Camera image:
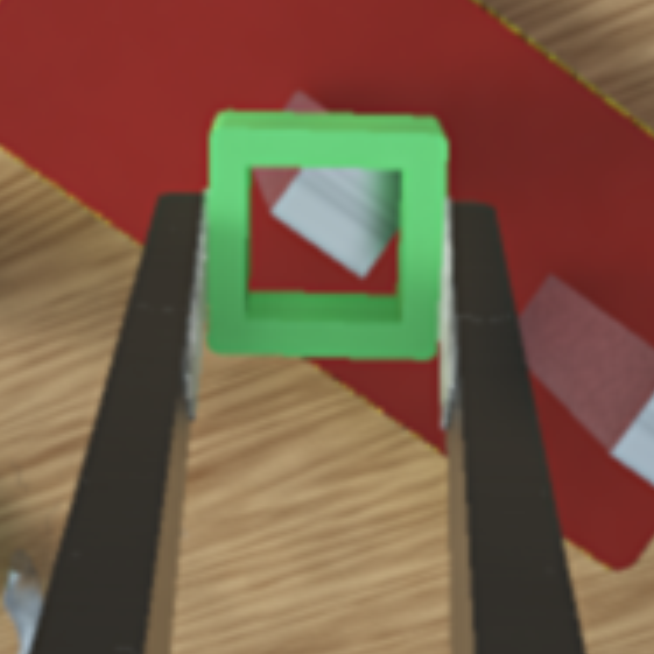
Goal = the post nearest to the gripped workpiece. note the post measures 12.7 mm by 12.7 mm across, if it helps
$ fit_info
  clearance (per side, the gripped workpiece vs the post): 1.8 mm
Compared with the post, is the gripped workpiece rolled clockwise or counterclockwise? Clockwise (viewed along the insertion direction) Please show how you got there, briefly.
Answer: Across its leading end, its midline runs from (215, 218) to (435, 224)
Matched to the post, that would run from (236, 157) to (412, 284)
So it's rolled about 35° counterclockwise
Answer: counterclockwise

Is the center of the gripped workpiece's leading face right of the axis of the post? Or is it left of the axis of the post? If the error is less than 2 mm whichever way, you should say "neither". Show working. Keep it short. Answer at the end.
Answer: Leading end at (325, 221), post at (350, 199)
Gap along the axis ≈ 2.4 mm
Pushed straight on, it lands at (323, 218)
Its miss has a component of 27.5 px left
Scale that way ≈ 8.96 px/mm
Offset = 27.5 / 8.96 = 3.1 mm
Answer: left

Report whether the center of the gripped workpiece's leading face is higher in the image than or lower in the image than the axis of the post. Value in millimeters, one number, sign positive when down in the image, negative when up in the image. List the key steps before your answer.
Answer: Leading end at (325, 221), post at (350, 199)
Gap along the axis ≈ 2.4 mm
Pushed straight on, it lands at (323, 218)
Its miss has a component of 18.9 px down in the image
Scale that way ≈ 8.93 px/mm
Offset = 18.9 / 8.93 = 2.1 mm
Answer: +2.1

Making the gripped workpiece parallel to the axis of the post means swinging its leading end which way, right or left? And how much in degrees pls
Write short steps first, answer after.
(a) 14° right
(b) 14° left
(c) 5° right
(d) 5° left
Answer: Leading end at (325, 221)
10 mm back along its center line: (325, 246)
If it were straight, that would be at (334, 235)
The difference has a component of 9.1 px left
At about 9.71 px/mm, that's 9.1 / 9.71 = 0.9 mm
Its tail end leans asin(0.9 / 10) = 5° that way, so its leading end points right
Answer: d
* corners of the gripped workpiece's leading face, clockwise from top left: (216, 110), (440, 116), (430, 329), (213, 323)
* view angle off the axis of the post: 10°
